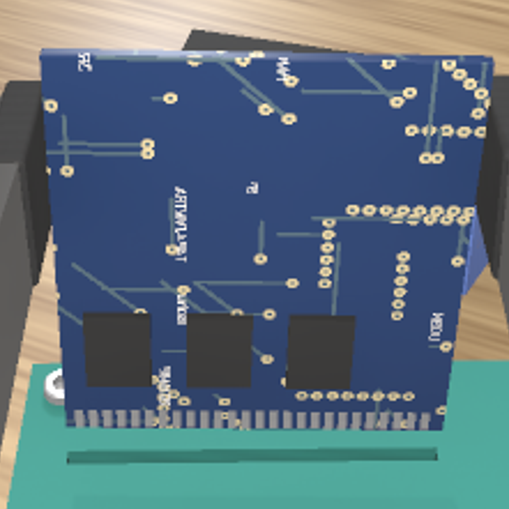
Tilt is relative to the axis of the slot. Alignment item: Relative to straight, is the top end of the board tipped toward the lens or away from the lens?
The top end is tipped 2.3° toward the lens.
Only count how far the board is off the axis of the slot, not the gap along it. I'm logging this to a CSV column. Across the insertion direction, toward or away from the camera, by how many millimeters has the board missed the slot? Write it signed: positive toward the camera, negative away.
1
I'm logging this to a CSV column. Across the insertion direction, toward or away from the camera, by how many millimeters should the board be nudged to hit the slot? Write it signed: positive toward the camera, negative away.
-1
